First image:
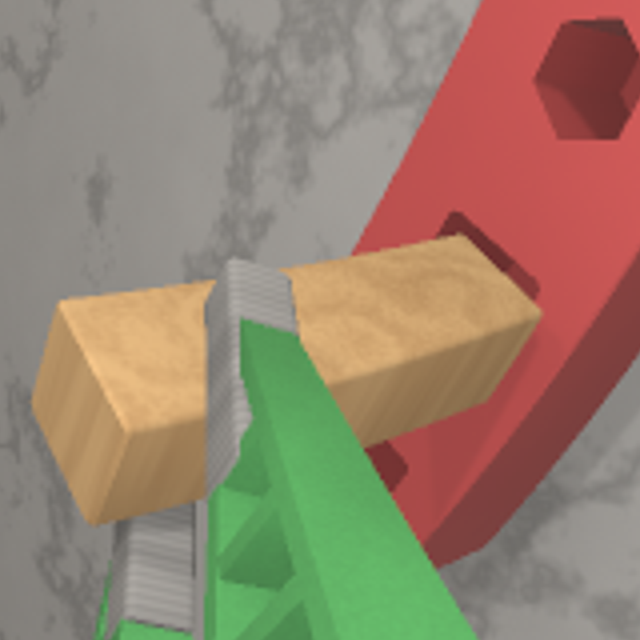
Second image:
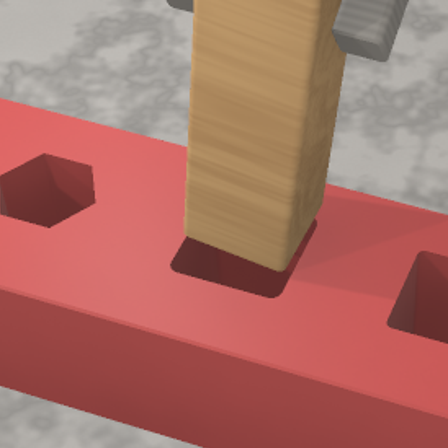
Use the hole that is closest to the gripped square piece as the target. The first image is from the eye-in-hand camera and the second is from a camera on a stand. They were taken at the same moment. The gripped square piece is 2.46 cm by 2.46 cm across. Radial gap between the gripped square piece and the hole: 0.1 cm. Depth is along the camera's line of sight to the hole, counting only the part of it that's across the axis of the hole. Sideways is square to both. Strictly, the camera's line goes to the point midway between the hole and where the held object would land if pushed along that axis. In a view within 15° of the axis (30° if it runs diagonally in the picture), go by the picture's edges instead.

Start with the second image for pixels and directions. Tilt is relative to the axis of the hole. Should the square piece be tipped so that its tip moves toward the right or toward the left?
Its tip should move toward the right.
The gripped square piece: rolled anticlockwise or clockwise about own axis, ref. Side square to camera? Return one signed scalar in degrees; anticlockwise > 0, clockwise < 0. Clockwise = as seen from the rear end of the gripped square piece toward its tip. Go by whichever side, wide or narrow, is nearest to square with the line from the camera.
-19
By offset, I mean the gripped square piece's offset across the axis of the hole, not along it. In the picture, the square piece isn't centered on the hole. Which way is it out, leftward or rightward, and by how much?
Rightward, 2 mm
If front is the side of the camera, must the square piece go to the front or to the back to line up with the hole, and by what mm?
To the front, 5 mm.
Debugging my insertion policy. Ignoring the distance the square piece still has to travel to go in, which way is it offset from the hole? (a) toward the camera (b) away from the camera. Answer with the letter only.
b
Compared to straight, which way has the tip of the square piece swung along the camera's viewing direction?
Away from the camera
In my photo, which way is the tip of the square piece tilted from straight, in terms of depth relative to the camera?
Away from the camera
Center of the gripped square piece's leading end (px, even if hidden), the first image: (474, 318)
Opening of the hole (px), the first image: (464, 298)
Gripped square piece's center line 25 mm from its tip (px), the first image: (380, 346)
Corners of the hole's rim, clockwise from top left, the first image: (453, 205), (544, 286), (473, 391), (393, 307)
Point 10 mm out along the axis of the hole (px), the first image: (432, 303)
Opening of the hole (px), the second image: (244, 243)
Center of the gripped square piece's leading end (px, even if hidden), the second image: (254, 218)
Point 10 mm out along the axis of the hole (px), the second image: (242, 212)
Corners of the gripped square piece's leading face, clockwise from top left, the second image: (228, 167), (320, 203), (281, 272), (185, 235)
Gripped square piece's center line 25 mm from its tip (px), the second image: (262, 140)
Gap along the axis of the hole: 3 mm
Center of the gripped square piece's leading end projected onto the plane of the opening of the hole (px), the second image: (254, 226)
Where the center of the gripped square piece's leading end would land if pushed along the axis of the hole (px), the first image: (482, 316)
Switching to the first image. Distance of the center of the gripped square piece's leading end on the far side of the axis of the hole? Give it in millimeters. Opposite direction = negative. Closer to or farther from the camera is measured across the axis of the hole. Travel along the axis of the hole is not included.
-4
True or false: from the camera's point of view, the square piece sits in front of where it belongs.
True
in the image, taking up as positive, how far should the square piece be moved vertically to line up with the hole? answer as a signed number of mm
+4 mm
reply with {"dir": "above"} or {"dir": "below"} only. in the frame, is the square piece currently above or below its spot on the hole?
{"dir": "below"}
